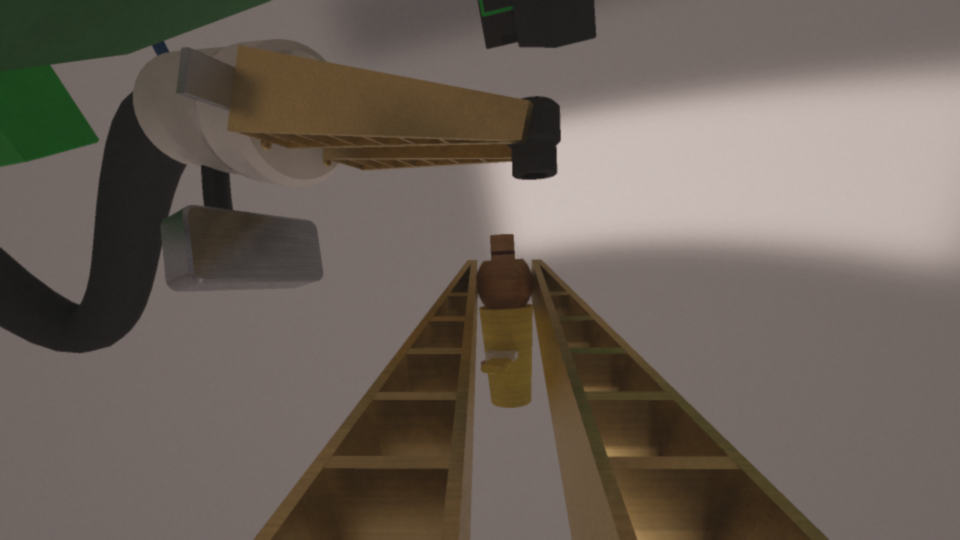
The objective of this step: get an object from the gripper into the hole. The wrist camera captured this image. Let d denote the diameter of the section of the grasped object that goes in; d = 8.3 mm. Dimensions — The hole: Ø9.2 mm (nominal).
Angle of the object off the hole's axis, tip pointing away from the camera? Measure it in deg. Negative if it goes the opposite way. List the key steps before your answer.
Tip at (501, 234)
50 mm back along its center line: (509, 378)
If it were straight, that would be at (506, 379)
The difference has a component of 0.7 px away from the camera
At about 0.81 px/mm, that's 0.7 / 0.81 = 0.9 mm
Its tail end leans asin(0.9 / 50) = 1° that way, so its tip points toward the camera
Final answer: -1
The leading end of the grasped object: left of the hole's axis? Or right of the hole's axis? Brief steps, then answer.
Tip at (501, 234), hole at (534, 175)
Gap along the axis ≈ 19.7 mm
Pushed straight in, it lands at (499, 177)
Its miss has a component of 34.8 px left
Scale that way ≈ 2.93 px/mm
Offset = 34.8 / 2.93 = 11.9 mm
Final answer: Left
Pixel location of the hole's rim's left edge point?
(521, 176)
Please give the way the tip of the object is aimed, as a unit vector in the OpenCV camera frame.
[-0.06, -1.00, -0.03]
